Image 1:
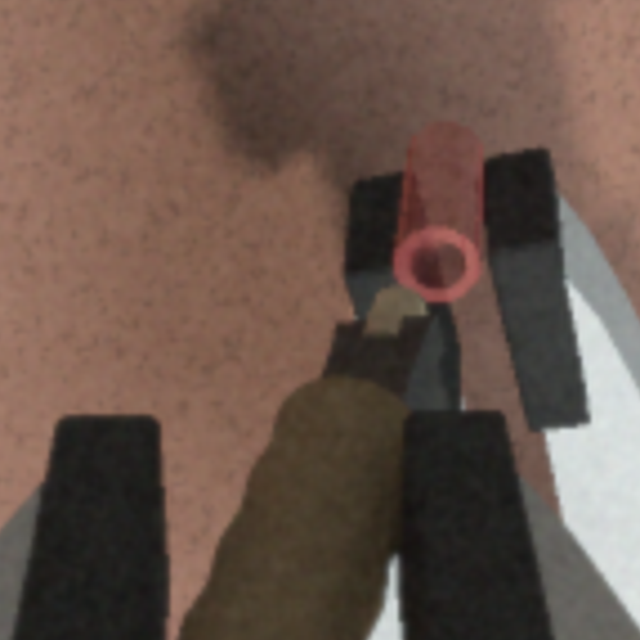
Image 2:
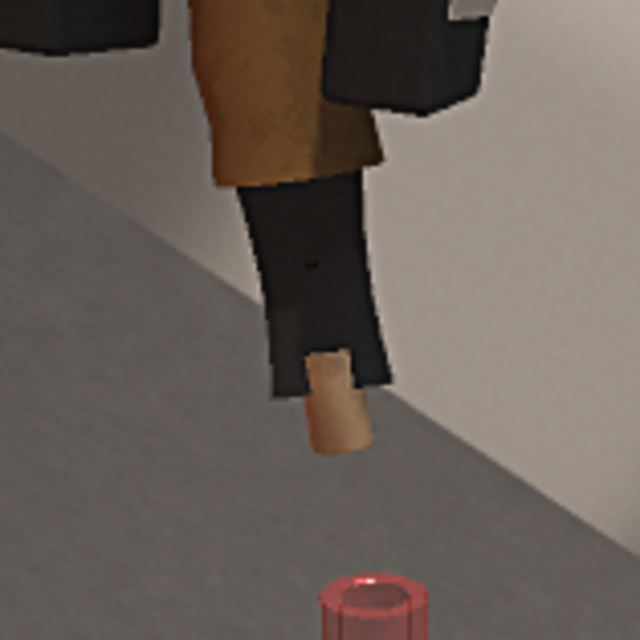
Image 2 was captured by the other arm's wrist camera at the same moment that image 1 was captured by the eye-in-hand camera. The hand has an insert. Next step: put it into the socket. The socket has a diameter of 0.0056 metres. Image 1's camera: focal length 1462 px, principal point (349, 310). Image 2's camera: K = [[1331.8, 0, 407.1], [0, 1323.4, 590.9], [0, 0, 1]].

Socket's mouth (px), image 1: (437, 265)
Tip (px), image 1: (400, 307)
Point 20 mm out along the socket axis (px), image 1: (427, 383)
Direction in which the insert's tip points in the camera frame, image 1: [0.22, -0.52, 0.83]
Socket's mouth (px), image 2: (374, 594)
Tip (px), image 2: (342, 446)
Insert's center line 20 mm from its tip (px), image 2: (301, 185)
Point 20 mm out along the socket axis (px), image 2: (370, 351)
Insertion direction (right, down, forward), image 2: [0.00, 0.91, 0.42]
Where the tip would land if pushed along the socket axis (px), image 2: (345, 580)
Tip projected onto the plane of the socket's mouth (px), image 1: (407, 243)
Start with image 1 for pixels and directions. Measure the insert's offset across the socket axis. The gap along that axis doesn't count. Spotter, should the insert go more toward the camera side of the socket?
No
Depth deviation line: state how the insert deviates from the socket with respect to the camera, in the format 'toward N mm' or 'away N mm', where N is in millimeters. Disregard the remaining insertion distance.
toward 2.2 mm
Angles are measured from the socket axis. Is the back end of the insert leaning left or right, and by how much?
Left, 8°
